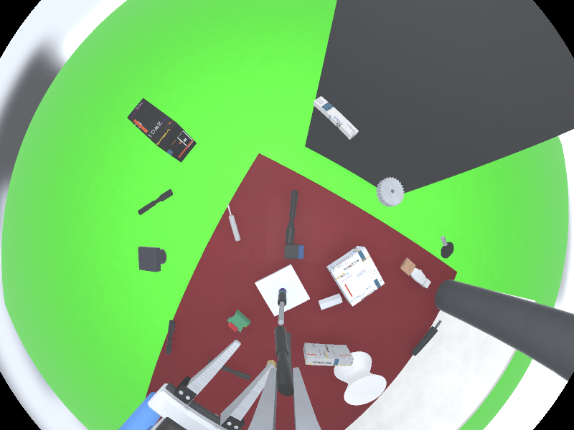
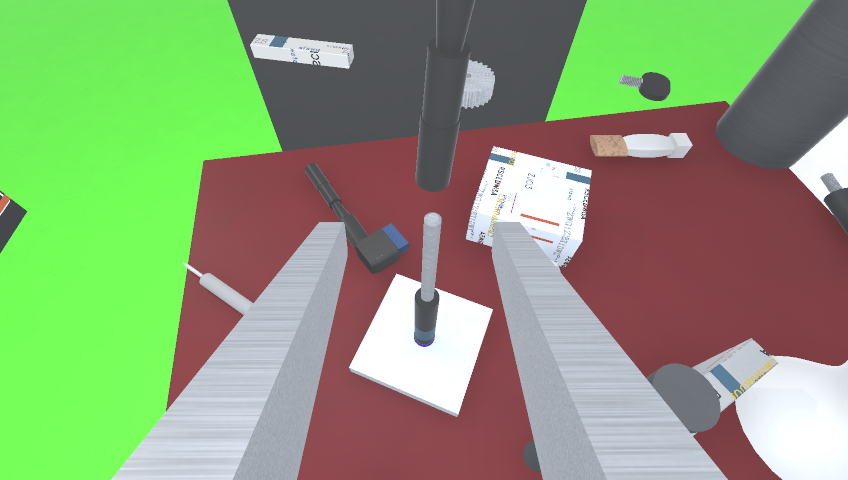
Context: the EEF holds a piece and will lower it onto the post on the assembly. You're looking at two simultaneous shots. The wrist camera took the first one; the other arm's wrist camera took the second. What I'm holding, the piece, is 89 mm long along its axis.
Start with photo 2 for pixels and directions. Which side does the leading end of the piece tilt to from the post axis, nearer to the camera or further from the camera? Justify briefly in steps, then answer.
If it were straight, the piece would be seen about 42° from end-on
It's seen about 45° from end-on
Its tail end leans 45 - 42 = 3° further from the camera, so its leading end points nearer to the camera
So: nearer

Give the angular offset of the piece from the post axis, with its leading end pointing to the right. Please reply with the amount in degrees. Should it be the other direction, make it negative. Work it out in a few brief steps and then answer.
Leading end at (432, 179)
50 mm back along its center line: (452, 23)
If it were straight, that would be at (441, 28)
The difference has a component of 10.2 px to the right
At about 4.45 px/mm, that's 10.2 / 4.45 = 2.3 mm
Its tail end leans asin(2.3 / 50) = 3° that way, so its leading end points to the left
So: -3

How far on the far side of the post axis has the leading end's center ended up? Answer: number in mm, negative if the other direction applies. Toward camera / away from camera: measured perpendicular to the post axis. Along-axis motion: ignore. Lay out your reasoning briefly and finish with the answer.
Photo 2: leading end at (432, 179), post at (432, 217)
Photo 1: leading end at (280, 330), post at (281, 323)
Let g be the gap along the axis, d the offset away from photo 2's camera, and s the offset to the right in photo 2
s ≈ -1.1 mm
In photo 2 it looks 12.2 mm out along the axis: 0.6 g + 0.8 d = 12.2
In photo 1 it looks 7.6 mm out along the axis: 0.44 g - 0.68 d + 0.59 s = 7.6
Solving: g = 19.6 mm, d = 0.6 mm
So: 0.6

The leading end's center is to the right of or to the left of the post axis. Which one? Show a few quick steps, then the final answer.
Leading end at (432, 179), post at (432, 217)
Gap along the axis ≈ 19.7 mm
Pushed straight on, it lands at (430, 216)
Its miss has a component of 2.9 px to the left
Scale that way ≈ 2.72 px/mm
Offset = 2.9 / 2.72 = 1.1 mm
So: left
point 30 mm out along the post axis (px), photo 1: (280, 335)
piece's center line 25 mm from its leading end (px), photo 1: (281, 342)
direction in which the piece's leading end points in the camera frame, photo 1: [-0.07, 0.08, 0.99]
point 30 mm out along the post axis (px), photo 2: (437, 158)
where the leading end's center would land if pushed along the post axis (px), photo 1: (280, 322)
